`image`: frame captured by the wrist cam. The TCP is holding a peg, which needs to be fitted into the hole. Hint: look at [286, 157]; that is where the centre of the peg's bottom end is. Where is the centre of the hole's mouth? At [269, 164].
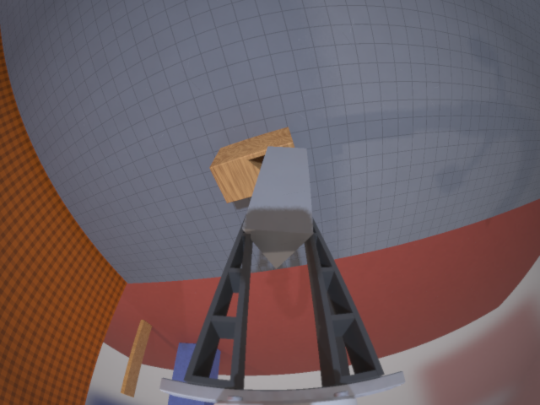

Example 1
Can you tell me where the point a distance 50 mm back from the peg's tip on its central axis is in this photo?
[284, 179]

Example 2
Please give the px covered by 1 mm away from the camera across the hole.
0.8

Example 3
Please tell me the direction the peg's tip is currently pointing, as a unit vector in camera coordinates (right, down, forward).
[0.11, -0.63, 0.77]

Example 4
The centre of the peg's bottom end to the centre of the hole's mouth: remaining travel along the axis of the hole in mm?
Hard to tell from this far: probably 0 to 8 mm. A closer look would help.

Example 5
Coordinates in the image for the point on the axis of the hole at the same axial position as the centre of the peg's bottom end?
[269, 165]

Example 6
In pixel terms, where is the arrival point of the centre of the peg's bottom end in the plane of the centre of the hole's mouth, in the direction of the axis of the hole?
[286, 156]

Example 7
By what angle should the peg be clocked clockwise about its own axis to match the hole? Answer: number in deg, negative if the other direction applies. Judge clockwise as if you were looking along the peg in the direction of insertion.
-17.4

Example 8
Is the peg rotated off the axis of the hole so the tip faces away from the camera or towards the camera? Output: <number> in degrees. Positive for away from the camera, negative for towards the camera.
-1.1

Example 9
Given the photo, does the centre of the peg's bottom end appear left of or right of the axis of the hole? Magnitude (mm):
Right, 20.0 mm

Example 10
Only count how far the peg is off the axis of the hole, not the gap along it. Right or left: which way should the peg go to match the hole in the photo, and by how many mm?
Left, 20.0 mm

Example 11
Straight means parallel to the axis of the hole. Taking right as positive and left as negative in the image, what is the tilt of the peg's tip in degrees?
6.5°

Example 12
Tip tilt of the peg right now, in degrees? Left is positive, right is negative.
-6.5°

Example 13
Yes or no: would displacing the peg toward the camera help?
No

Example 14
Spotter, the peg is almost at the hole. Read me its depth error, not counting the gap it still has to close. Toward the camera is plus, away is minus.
+8.4 mm
